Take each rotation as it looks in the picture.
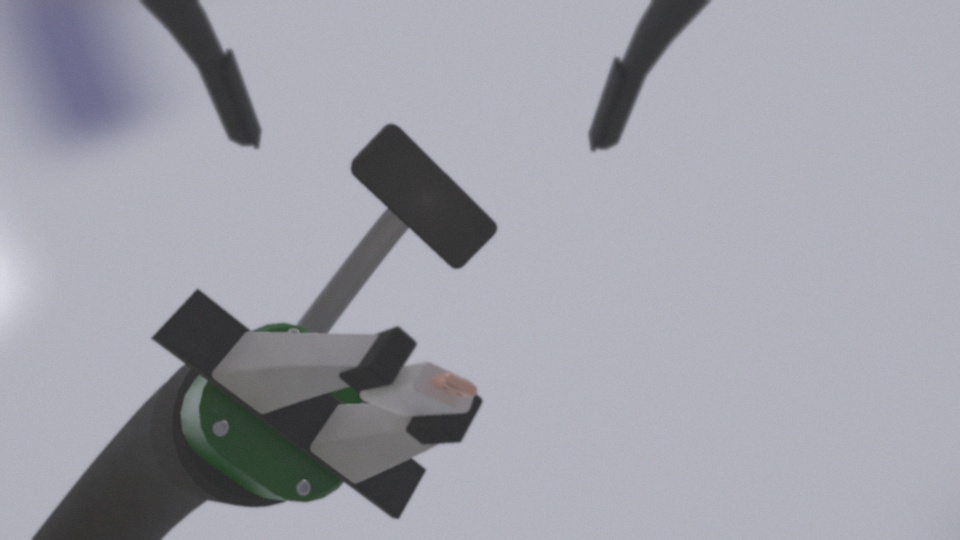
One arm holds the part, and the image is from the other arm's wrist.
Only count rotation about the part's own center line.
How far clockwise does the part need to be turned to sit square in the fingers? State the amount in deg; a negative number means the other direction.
14.8

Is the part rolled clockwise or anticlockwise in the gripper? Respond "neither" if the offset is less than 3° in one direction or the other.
Anticlockwise
